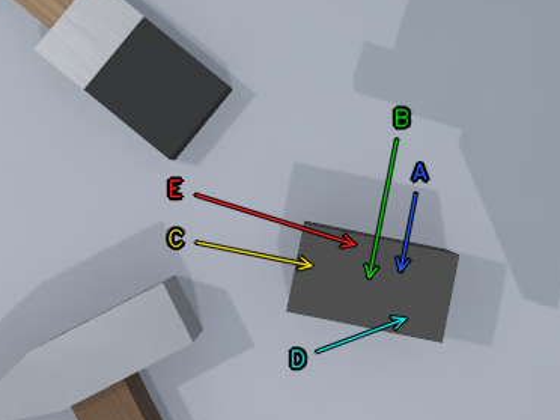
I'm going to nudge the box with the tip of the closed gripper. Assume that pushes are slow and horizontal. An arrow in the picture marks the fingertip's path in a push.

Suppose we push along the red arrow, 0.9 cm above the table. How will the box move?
It slides, and turns clockwise by about 15° (seen from above).
